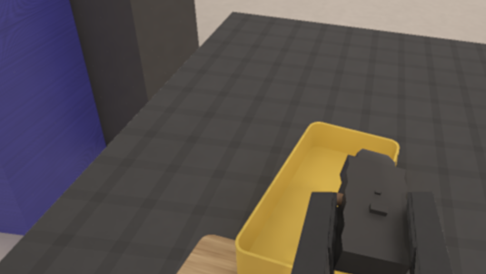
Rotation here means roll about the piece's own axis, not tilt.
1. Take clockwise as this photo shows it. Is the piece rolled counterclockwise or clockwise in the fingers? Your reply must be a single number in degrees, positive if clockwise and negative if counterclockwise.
+19.2

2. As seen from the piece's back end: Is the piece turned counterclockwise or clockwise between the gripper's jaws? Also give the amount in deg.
Clockwise, 19.2°

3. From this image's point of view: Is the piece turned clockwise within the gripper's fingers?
Yes
